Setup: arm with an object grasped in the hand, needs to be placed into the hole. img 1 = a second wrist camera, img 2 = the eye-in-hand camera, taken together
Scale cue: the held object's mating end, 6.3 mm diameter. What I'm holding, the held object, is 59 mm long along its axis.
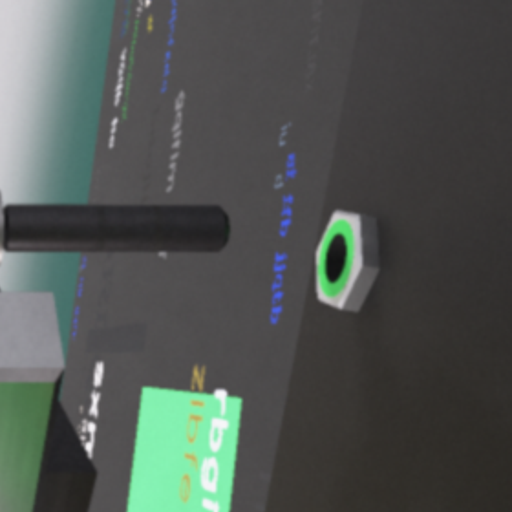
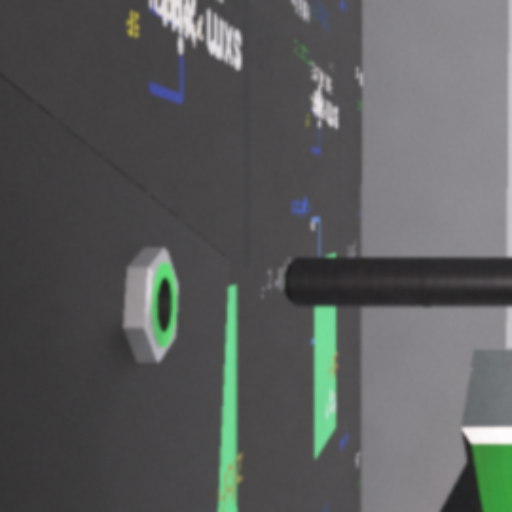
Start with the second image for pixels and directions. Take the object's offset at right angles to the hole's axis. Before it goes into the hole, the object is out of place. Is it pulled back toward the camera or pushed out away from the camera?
Pushed out

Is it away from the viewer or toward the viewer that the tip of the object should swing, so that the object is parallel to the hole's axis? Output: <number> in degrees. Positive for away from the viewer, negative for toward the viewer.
-9

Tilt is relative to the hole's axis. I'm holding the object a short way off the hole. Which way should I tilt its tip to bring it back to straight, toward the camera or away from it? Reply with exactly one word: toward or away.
toward
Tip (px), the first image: (224, 228)
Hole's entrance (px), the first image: (335, 258)
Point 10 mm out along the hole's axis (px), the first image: (260, 245)
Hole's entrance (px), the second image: (164, 304)
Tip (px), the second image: (290, 281)
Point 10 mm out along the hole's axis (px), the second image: (252, 304)
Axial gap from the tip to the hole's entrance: 14.1 mm
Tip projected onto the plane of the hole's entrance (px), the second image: (168, 281)
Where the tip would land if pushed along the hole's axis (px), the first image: (328, 245)

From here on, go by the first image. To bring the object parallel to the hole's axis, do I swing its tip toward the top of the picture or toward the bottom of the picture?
Down

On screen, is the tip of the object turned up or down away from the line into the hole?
up

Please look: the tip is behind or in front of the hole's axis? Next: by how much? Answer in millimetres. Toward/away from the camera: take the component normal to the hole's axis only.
Behind, 2.9 mm

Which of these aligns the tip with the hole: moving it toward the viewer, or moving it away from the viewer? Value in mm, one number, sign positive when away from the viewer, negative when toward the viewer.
-2.9
